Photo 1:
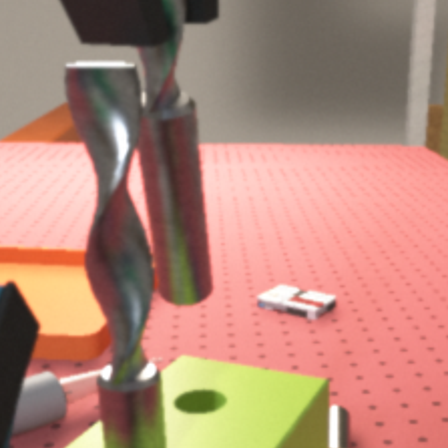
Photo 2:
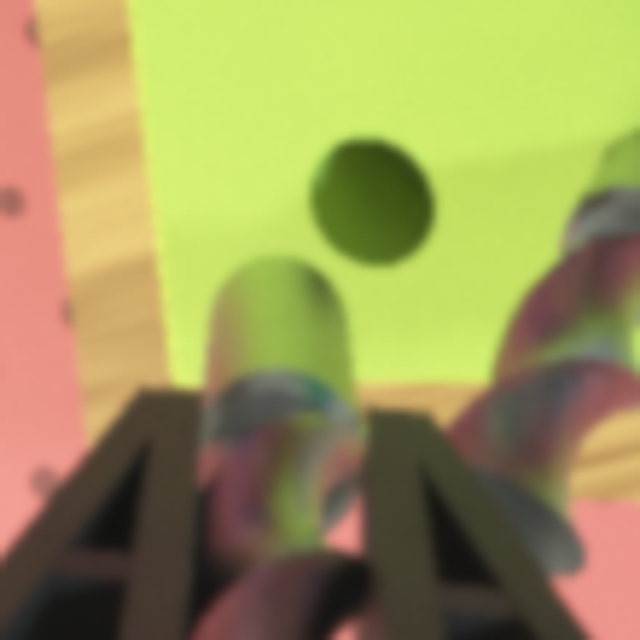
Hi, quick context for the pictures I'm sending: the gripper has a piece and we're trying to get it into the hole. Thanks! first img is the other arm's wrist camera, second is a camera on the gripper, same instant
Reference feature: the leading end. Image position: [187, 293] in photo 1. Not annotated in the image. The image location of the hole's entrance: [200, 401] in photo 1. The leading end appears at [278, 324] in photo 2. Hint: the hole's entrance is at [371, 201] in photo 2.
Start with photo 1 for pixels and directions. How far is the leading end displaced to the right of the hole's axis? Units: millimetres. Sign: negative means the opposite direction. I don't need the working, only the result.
-1.4
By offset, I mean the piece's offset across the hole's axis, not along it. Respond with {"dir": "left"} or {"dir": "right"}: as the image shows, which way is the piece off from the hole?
{"dir": "left"}
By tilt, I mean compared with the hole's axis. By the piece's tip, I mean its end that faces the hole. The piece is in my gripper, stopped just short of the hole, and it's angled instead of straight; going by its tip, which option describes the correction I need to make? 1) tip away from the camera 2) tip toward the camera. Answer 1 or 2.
2
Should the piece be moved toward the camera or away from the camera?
toward the camera
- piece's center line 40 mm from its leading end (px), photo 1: [158, 67]
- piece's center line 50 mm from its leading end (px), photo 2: [278, 542]
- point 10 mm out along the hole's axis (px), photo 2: [337, 241]
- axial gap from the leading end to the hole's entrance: 20.0 mm
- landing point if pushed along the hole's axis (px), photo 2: [352, 237]
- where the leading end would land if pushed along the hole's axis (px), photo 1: [192, 394]
